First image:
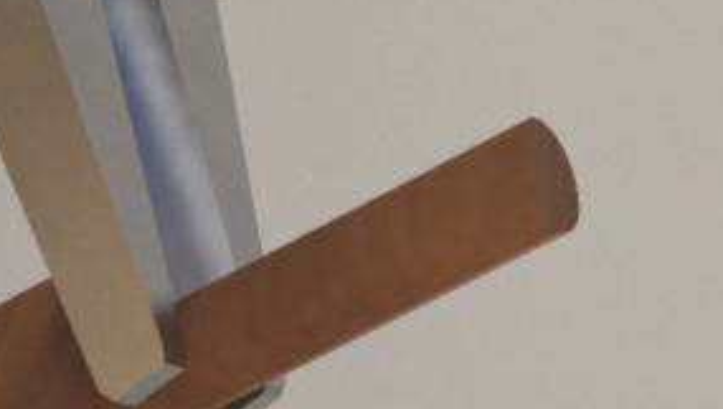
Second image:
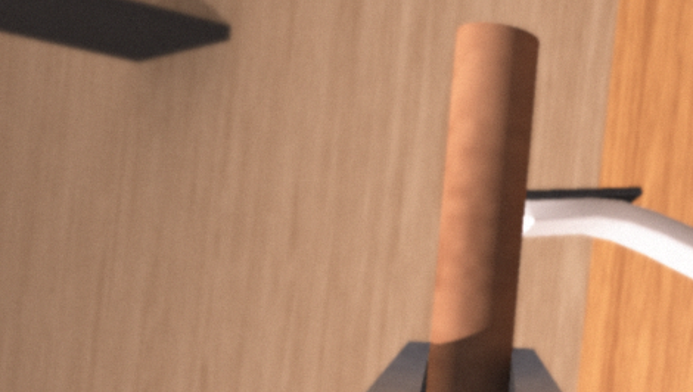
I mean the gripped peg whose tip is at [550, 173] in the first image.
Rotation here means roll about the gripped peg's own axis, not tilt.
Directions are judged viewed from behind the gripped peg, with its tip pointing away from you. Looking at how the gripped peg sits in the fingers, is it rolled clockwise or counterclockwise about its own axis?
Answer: Counterclockwise
